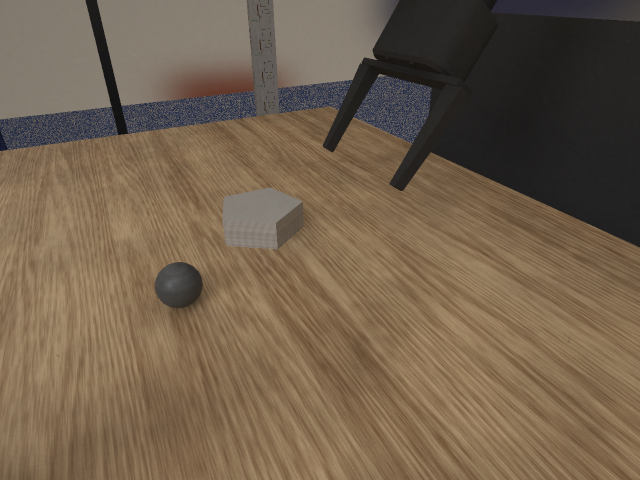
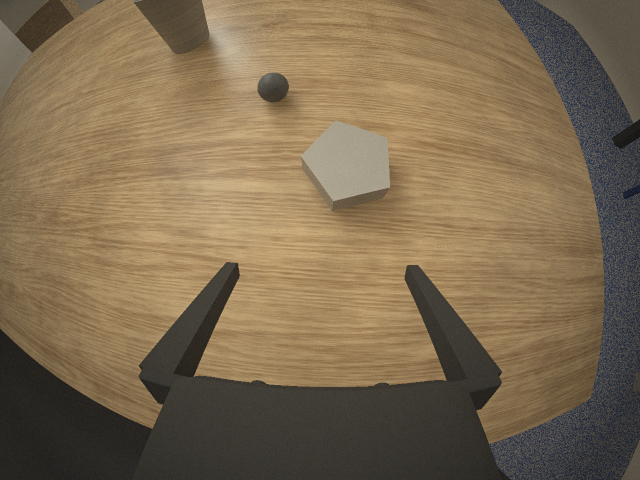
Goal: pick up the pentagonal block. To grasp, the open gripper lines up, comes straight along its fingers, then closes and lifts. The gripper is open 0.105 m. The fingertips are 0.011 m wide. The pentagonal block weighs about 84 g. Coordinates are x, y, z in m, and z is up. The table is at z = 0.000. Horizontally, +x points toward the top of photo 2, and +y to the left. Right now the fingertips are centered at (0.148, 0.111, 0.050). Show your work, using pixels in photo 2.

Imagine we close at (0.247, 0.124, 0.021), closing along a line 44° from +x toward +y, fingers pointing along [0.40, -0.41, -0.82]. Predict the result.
Open fingertips: (266, 117) and (351, 193)
Their height above the table: 0.021 m
Way in: a finger hits the pentagonal block at (346, 197).
Answer: A finger hits the pentagonal block on the way in.
